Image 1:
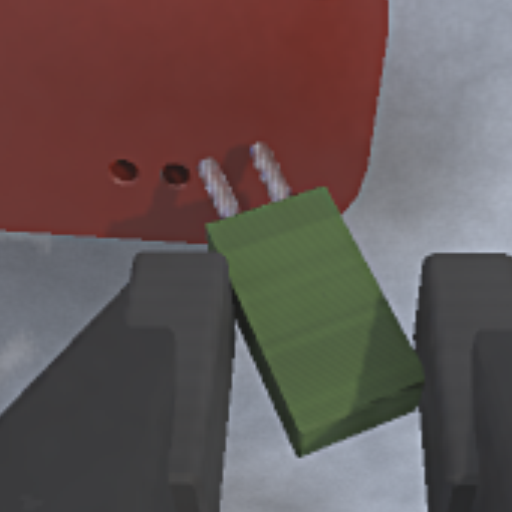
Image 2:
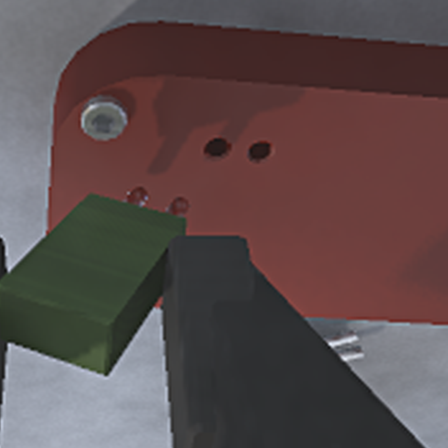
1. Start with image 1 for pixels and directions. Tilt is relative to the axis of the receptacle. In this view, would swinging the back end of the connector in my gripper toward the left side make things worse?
No
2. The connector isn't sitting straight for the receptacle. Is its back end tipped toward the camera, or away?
Away
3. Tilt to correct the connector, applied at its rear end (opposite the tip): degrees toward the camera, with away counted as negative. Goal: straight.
9°
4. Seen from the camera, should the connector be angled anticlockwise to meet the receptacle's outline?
No
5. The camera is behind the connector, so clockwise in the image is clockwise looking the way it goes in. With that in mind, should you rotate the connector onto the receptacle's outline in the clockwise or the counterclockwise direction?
Rotate it in the clockwise direction.
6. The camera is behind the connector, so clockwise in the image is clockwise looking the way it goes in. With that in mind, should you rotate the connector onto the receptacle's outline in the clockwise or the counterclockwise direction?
Rotate it in the clockwise direction.
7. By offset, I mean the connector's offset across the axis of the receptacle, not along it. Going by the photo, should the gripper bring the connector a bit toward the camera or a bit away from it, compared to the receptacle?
A bit away from the camera, 7 mm.
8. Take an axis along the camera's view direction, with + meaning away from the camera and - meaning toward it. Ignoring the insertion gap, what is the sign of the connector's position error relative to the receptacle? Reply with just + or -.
-
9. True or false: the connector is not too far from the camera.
True
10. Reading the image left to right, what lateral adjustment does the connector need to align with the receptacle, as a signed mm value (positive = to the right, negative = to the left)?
-8 mm
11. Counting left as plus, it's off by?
-8 mm
